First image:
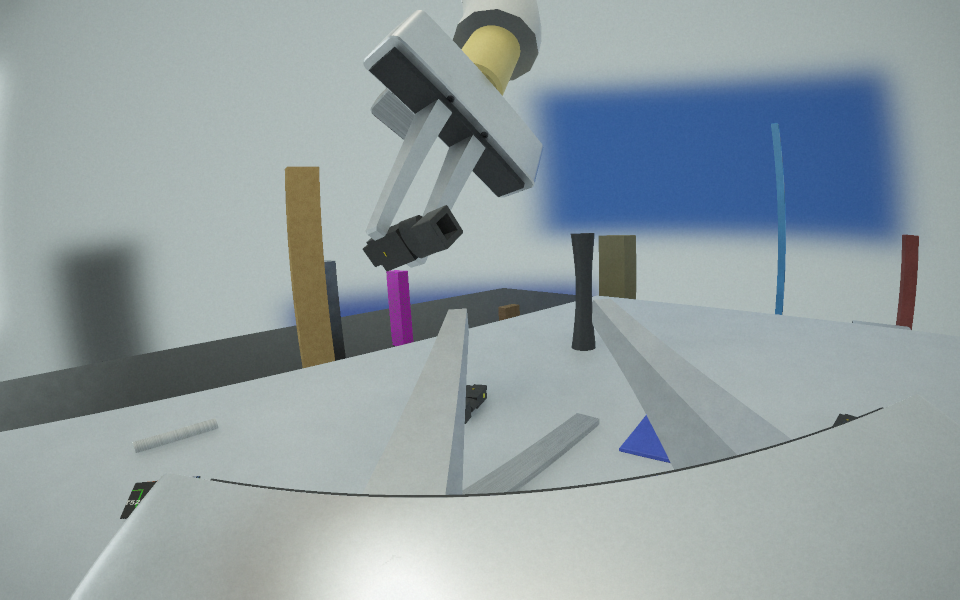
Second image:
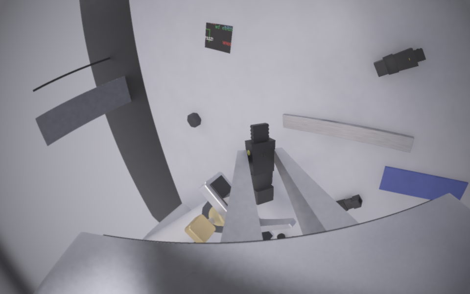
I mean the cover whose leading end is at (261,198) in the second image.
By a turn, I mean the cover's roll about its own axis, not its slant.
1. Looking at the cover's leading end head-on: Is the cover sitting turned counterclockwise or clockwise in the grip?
clockwise

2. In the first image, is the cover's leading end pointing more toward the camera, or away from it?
toward

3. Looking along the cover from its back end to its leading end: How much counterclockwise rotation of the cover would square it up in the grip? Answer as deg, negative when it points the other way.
-21

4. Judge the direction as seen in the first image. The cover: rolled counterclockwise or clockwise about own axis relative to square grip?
clockwise
